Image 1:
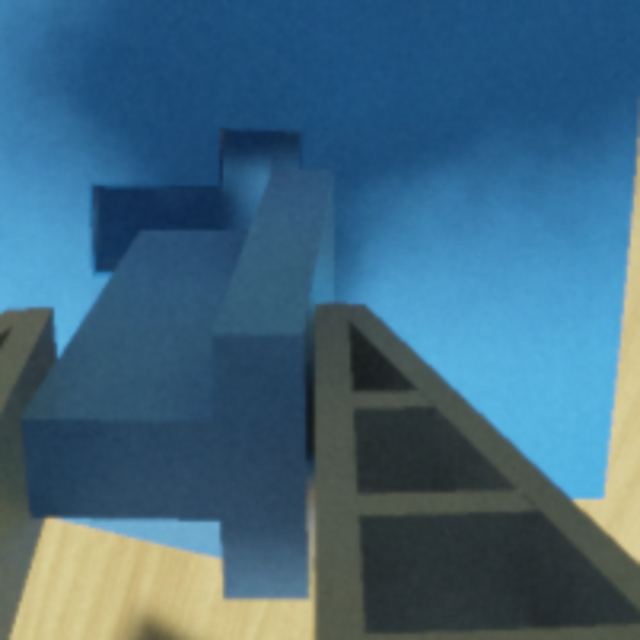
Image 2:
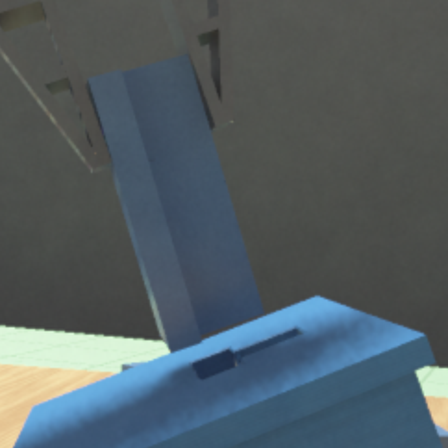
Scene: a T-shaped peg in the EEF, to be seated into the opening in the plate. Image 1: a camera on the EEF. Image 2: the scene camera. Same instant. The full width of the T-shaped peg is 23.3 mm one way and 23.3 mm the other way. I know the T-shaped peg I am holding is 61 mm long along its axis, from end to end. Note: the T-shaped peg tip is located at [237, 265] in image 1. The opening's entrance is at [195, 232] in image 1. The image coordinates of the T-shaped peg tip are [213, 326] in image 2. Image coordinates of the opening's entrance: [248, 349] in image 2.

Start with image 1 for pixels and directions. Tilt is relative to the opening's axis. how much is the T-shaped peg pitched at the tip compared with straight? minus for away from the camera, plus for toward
-4°
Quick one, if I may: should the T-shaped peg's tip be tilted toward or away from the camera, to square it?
Toward
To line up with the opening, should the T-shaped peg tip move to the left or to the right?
left
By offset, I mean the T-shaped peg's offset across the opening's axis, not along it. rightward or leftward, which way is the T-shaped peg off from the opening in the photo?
rightward
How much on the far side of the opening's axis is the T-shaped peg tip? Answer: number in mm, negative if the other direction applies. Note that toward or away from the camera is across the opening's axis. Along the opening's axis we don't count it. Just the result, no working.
0
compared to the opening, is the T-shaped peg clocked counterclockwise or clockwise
counterclockwise
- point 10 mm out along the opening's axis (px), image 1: [188, 259]
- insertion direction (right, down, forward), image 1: [-0.01, -0.35, 0.94]
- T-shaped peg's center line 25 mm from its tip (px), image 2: [182, 222]
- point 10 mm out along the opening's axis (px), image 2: [233, 308]
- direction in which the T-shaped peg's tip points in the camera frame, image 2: [0.28, 0.96, 0.05]
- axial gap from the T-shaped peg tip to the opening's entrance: 8 mm
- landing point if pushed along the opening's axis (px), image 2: [224, 357]
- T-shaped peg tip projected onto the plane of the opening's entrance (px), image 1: [240, 244]
